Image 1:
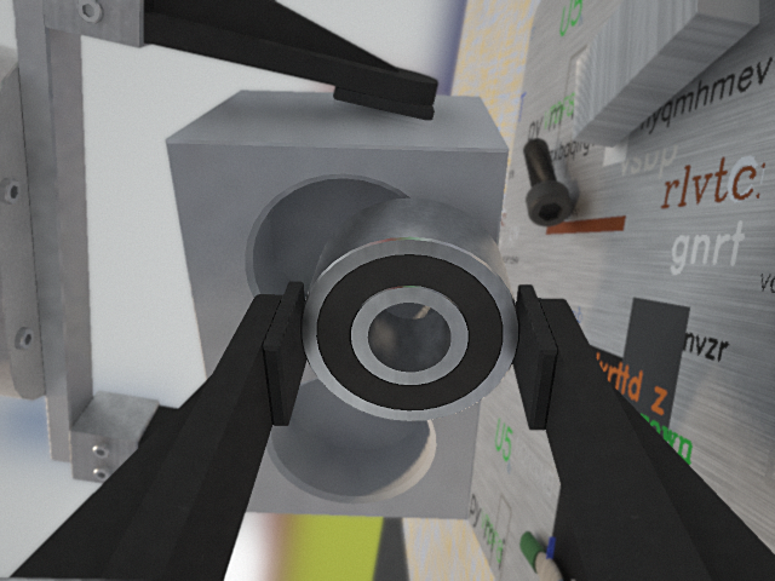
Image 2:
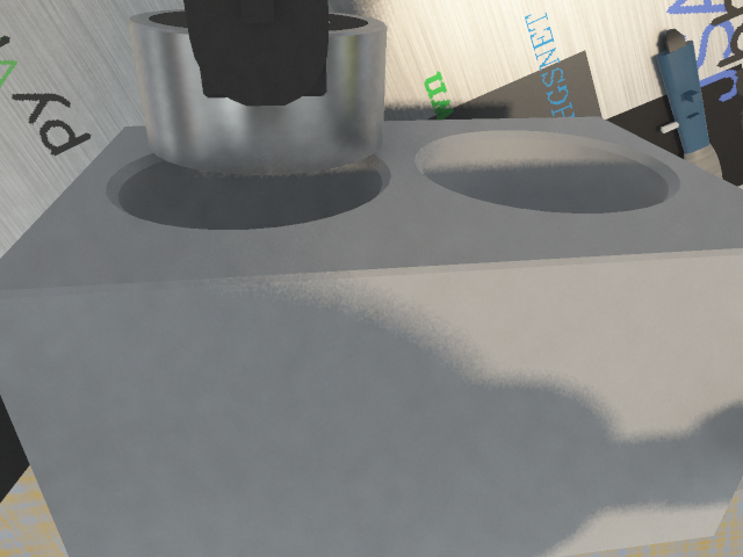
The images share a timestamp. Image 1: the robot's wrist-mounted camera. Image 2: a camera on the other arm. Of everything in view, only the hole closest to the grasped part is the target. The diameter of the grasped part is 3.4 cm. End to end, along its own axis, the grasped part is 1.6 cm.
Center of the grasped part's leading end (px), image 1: (410, 288)
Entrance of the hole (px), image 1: (346, 273)
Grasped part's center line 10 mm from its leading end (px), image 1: (410, 317)
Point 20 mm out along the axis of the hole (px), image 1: (332, 332)
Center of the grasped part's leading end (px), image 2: (269, 136)
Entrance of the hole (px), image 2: (254, 173)
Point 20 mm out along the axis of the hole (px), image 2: (237, 6)
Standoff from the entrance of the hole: 2 mm
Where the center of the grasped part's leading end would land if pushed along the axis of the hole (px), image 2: (270, 147)
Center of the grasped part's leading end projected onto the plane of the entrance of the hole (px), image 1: (411, 284)

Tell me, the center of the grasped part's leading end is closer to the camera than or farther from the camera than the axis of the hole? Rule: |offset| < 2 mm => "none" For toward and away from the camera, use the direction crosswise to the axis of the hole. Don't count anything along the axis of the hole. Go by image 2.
Farther

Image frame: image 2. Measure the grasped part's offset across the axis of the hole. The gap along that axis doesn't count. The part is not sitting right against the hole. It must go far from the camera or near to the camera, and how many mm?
Near to the camera, by 12 mm.

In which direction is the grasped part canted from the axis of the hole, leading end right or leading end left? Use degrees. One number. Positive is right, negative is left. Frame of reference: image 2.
-1

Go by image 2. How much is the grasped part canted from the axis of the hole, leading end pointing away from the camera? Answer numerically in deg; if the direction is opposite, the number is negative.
1

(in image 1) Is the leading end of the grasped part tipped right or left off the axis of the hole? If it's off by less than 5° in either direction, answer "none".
none

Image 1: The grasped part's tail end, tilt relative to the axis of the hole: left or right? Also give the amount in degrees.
0°
